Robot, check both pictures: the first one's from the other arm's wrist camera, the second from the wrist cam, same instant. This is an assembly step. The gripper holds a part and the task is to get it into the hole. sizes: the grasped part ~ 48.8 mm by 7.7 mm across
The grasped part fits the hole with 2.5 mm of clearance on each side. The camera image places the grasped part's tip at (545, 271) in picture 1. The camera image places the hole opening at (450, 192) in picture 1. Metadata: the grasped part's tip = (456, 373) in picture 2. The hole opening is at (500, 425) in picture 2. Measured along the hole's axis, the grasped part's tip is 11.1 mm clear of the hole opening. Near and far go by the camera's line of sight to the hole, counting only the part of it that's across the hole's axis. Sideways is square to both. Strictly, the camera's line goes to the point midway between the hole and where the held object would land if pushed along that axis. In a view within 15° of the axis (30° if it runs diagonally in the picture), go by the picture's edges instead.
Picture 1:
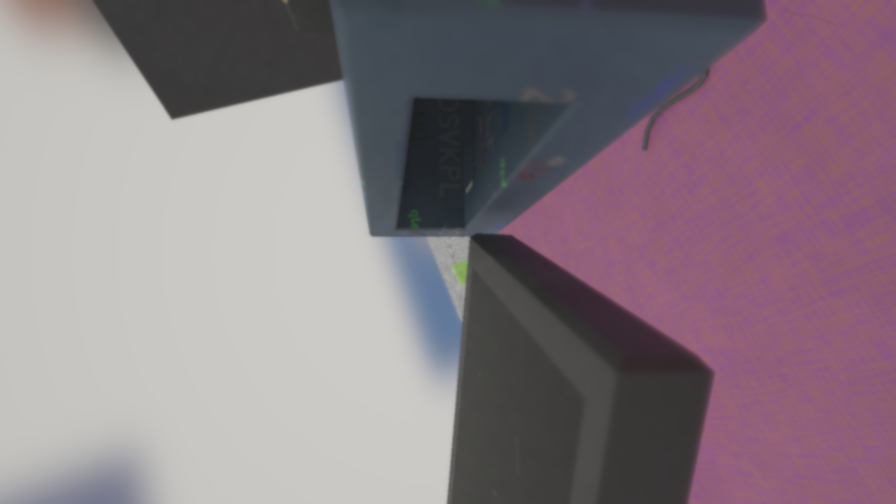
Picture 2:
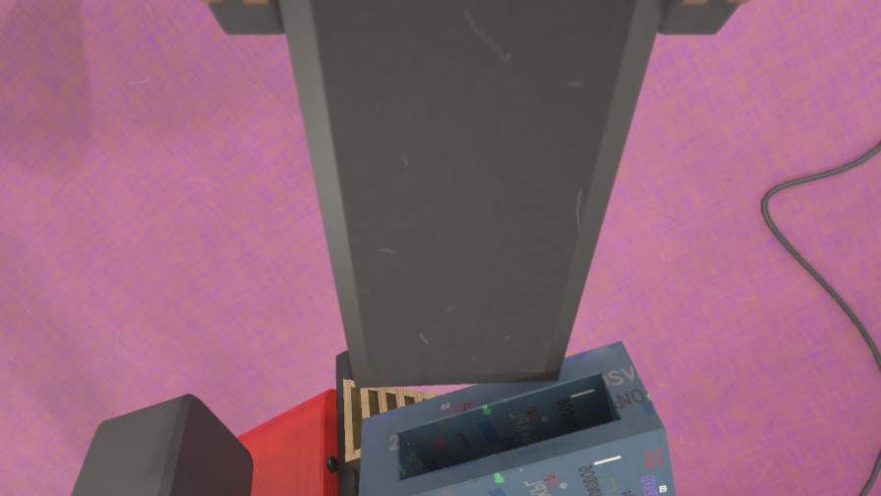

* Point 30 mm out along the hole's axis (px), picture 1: (456, 431)
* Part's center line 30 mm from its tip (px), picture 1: (518, 492)
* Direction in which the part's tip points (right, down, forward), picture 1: [0.08, -0.97, -0.21]
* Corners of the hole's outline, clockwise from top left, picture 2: (398, 431), (600, 372), (619, 418), (399, 479)
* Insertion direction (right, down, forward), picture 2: [0.35, 0.72, 0.60]
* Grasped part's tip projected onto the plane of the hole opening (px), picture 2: (470, 397)
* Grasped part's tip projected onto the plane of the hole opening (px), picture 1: (540, 179)
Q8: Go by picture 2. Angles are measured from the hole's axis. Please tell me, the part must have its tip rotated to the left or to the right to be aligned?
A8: To the right.
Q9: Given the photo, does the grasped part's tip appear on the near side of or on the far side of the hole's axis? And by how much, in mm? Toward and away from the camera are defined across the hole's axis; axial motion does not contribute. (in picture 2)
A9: Far side, 11.6 mm
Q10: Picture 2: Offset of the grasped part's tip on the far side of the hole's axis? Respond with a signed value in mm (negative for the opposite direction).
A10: 11.6
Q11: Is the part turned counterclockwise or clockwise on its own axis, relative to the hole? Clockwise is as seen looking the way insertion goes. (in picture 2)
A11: Clockwise
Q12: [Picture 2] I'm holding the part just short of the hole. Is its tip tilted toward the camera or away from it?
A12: Away from the camera.
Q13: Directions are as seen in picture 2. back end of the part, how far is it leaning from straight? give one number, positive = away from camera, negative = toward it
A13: -10°
